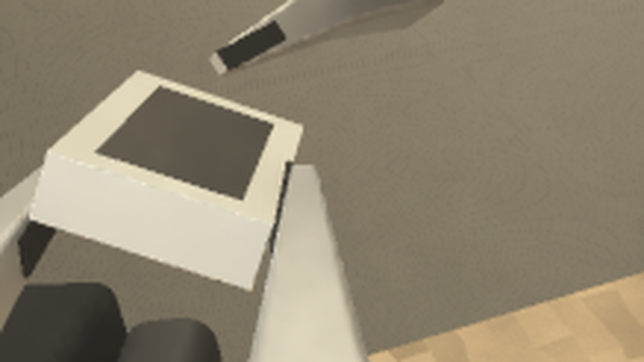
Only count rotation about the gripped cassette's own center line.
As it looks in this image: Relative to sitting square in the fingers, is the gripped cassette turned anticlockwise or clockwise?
clockwise
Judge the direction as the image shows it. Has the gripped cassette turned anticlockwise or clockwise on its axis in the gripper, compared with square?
clockwise
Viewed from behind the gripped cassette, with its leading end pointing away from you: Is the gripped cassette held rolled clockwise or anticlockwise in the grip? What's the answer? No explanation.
clockwise
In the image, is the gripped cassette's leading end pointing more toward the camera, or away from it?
away
